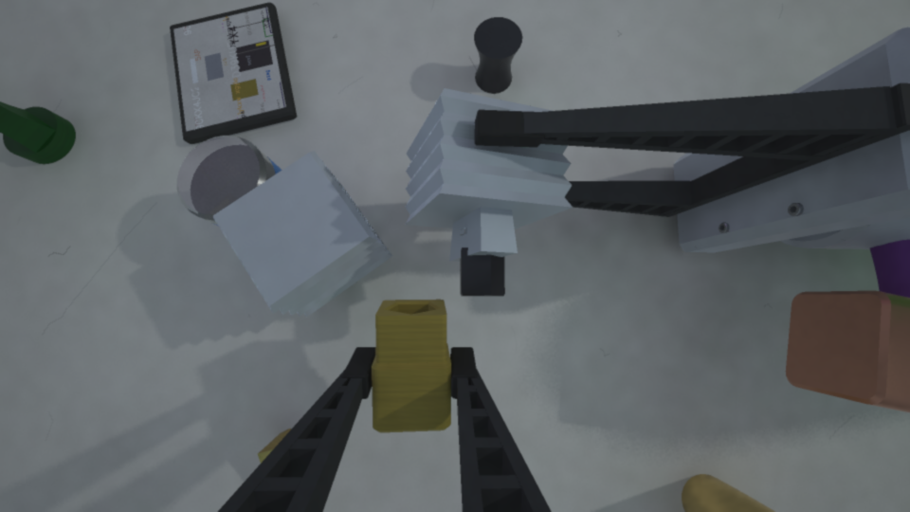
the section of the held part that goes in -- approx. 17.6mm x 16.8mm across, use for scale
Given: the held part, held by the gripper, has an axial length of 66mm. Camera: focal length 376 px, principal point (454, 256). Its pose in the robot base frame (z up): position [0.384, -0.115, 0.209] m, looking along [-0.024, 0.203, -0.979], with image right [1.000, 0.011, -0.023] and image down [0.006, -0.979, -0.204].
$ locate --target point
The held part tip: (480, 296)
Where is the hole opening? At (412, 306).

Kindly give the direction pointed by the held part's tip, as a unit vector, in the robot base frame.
[0.01, -1.00, -0.08]

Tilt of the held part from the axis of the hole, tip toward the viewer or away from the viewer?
Toward

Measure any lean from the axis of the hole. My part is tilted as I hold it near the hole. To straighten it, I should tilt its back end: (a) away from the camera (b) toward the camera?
b

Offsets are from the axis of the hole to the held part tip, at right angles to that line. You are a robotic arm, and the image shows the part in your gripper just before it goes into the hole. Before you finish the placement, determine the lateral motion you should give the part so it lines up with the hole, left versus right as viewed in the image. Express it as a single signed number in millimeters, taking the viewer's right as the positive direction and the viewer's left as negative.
-24.9 mm

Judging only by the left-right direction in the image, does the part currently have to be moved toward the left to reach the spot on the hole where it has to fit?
Yes

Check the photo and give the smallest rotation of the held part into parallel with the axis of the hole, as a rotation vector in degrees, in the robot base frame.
[13, 0, 0]

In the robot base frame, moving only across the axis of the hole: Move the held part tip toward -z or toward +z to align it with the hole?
+z

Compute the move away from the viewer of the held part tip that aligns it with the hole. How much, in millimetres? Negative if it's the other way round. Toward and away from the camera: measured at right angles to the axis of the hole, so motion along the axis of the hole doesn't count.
-9.3

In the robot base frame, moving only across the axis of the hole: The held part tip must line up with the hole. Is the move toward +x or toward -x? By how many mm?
24.5 mm -x

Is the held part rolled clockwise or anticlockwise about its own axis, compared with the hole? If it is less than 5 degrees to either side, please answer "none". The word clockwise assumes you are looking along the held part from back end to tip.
Anticlockwise
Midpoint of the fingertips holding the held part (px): (466, 164)
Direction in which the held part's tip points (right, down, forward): [0.00, 0.99, -0.13]
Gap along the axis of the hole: 2.0 mm
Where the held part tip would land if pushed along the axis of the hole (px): (480, 301)
